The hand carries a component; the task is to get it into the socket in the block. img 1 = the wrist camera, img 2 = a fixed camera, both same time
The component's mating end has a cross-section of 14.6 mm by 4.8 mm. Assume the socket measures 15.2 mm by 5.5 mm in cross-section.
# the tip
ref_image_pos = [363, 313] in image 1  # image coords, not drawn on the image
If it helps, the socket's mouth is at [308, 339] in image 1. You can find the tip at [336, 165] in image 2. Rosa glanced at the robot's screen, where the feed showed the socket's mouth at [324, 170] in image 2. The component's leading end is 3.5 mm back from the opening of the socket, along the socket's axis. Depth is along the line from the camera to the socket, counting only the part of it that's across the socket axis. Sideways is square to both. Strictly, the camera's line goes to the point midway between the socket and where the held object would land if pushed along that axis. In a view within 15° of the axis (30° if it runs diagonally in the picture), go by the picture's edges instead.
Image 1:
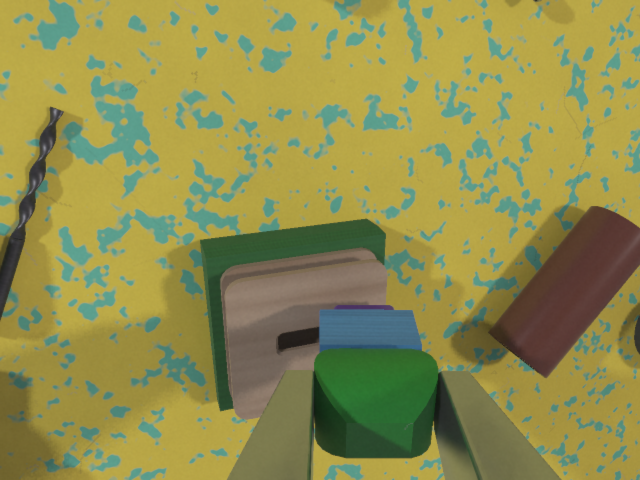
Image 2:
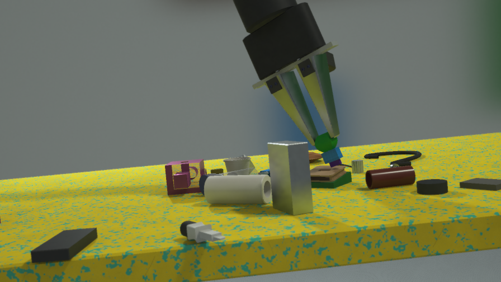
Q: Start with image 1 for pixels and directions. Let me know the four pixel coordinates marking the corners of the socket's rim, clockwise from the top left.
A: [278, 335], [337, 325], [337, 343], [279, 354]
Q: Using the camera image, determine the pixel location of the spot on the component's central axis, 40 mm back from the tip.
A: [378, 435]
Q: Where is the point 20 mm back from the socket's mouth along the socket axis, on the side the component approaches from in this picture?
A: [335, 392]
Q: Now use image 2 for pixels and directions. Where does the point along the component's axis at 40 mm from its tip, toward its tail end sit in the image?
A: [323, 135]
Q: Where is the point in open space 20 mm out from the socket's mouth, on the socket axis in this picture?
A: [322, 154]
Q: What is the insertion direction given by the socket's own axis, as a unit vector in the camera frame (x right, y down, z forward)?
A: [0.17, 0.97, 0.18]
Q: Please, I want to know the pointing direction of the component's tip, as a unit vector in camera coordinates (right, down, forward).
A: [0.40, 0.92, -0.03]
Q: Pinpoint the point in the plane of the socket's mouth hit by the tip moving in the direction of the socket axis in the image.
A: [336, 168]
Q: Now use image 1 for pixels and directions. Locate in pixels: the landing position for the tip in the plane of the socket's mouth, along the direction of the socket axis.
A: [358, 305]
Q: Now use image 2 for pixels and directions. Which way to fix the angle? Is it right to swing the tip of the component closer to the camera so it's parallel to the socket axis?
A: no
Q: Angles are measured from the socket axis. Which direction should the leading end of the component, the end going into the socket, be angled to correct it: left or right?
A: left
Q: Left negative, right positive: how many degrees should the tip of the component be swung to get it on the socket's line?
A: -15.2°
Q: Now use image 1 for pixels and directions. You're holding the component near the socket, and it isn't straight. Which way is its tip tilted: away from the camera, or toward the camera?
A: away
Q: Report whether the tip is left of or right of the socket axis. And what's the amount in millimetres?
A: right, 15 mm
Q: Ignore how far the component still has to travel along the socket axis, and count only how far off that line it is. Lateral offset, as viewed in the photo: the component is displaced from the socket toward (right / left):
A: Right
